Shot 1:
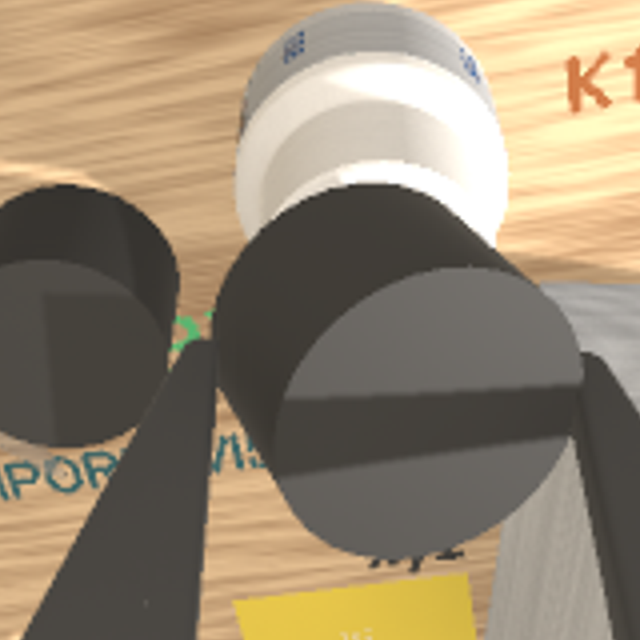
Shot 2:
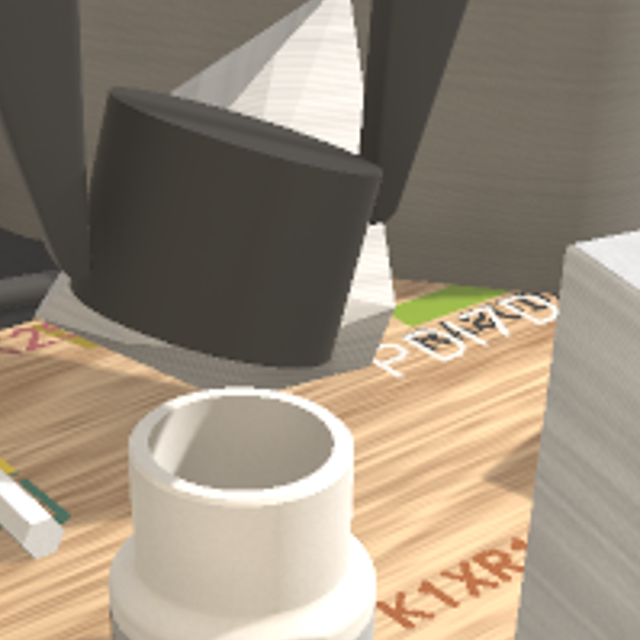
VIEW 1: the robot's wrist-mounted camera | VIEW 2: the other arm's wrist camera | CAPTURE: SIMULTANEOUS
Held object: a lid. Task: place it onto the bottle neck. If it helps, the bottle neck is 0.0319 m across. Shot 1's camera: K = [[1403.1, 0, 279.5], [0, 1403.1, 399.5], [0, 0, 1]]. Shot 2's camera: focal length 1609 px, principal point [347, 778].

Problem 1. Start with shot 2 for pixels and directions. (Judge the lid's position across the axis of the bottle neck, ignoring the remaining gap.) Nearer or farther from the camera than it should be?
farther

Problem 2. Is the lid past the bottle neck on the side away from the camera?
Yes

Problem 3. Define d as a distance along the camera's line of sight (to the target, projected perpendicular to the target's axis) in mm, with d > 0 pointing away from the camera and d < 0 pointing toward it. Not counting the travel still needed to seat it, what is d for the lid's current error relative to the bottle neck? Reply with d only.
1.3

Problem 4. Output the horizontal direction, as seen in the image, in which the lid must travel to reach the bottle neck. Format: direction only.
right

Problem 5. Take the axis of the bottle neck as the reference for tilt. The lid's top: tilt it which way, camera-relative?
Toward the camera.

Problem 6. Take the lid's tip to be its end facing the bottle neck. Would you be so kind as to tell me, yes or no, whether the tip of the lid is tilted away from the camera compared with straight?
No

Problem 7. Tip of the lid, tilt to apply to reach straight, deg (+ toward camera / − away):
-14°

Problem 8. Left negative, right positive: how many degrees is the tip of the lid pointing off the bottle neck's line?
-15°

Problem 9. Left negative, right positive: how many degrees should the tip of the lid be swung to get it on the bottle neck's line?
15°

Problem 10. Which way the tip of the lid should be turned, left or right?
It should be turned to the right.
